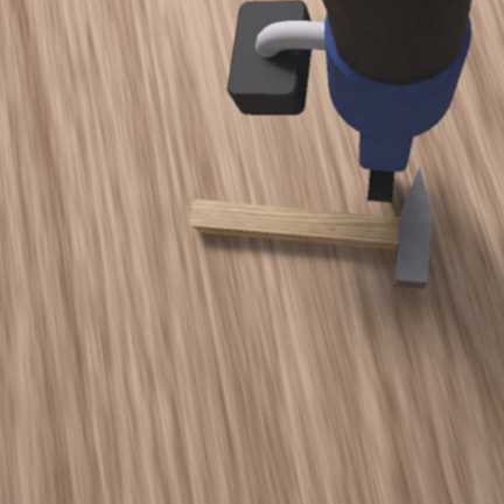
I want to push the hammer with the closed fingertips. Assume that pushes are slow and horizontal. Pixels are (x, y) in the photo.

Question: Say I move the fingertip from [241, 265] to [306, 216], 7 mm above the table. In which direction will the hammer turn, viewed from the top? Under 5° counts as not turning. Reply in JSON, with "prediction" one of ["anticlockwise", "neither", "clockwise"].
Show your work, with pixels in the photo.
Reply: In the photo, it goes mostly right.
The center of mass is at [401, 236].
The push's line passes above the center of mass.
Pushing right, above the center of mass, turns it clockwise.
Answer: {"prediction": "clockwise"}
